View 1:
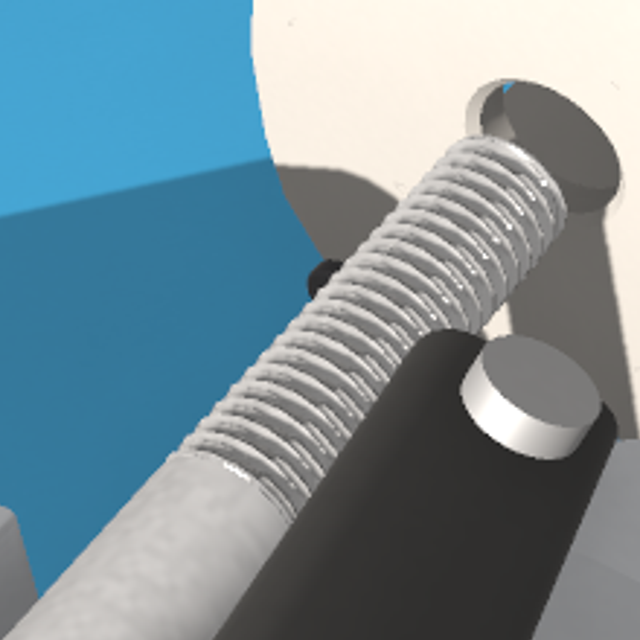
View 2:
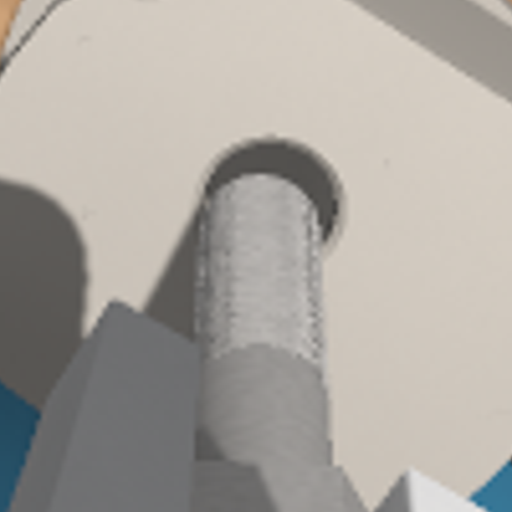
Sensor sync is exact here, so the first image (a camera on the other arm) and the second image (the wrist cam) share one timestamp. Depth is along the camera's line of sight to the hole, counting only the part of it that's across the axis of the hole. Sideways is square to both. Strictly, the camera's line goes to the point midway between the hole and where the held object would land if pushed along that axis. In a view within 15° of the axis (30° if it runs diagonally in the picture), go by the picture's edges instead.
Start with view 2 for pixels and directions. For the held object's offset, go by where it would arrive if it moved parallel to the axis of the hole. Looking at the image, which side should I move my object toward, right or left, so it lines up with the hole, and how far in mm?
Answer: Right, 1 mm

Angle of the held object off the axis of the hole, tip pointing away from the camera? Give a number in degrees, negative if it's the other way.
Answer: -1

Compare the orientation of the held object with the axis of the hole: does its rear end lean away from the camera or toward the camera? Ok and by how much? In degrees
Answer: 1° away
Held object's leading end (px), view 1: (508, 188)
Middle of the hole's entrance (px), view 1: (544, 155)
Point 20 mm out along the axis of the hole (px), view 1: (385, 332)
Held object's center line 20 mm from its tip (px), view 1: (348, 372)
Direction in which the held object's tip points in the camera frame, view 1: [0.39, -0.61, 0.69]
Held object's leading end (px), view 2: (259, 227)
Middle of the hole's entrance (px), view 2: (269, 211)
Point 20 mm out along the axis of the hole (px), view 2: (266, 305)
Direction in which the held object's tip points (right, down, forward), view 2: [-0.01, -0.50, 0.86]
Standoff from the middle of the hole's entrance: 4 mm
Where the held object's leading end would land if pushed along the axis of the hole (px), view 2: (260, 211)
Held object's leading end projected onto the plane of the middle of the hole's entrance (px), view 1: (536, 156)

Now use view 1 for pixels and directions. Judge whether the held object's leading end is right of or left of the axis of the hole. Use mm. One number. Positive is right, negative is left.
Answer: 0
